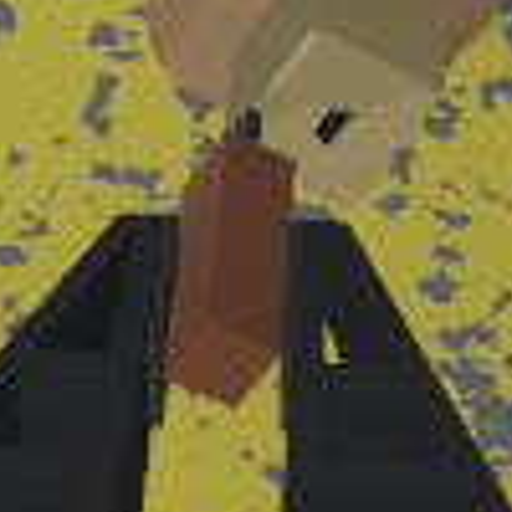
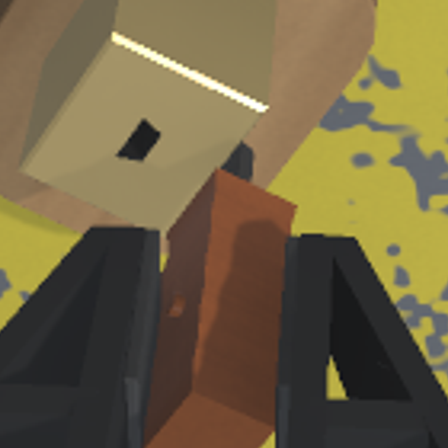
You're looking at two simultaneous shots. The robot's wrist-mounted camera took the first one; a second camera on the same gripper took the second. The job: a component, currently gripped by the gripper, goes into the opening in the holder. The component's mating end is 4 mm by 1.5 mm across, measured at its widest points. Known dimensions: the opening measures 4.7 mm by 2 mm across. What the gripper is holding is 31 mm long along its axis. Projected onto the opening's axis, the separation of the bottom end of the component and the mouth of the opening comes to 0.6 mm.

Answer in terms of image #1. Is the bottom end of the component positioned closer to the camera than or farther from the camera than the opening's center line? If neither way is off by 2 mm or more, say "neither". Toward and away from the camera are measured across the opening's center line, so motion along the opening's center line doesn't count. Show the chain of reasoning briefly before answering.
Image #1: tip at (245, 120), opening at (331, 125)
Image #2: tip at (238, 156), opening at (140, 142)
Let g be the gap along the axis, d the offset away from image #1's camera, and s the offset to the right in image #1
s ≈ -8.3 mm
In image #1 it looks 0.0 mm out along the axis: 0.64 g + 0.76 d + 0.03 s = 0.0
In image #2 it looks -0.1 mm out along the axis: 0.65 g - 0.75 d + 0.08 s = -0.1
Solving: g = 0.6 mm, d = -0.2 mm
=> neither
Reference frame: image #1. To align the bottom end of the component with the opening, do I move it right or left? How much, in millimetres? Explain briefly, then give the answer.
Tip at (245, 120), opening at (331, 125)
Gap along the axis ≈ 0.6 mm
Pushed straight in, it lands at (245, 116)
Its miss has a component of 86.5 px left
Scale that way ≈ 10.42 px/mm
Offset = 86.5 / 10.42 = 8.3 mm
=> right, 8.3 mm
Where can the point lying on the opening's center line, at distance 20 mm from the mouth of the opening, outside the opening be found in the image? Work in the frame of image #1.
(325, 275)
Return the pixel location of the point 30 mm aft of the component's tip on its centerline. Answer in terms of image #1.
(221, 358)
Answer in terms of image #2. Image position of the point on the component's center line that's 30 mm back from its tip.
(208, 432)
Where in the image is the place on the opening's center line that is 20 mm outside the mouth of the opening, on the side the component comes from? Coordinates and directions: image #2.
(113, 313)
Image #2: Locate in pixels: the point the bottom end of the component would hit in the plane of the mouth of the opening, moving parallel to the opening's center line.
(238, 152)
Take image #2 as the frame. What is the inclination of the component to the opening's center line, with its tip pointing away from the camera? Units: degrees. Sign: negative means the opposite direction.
0
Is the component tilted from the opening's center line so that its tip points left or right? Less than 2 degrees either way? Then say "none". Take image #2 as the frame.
none
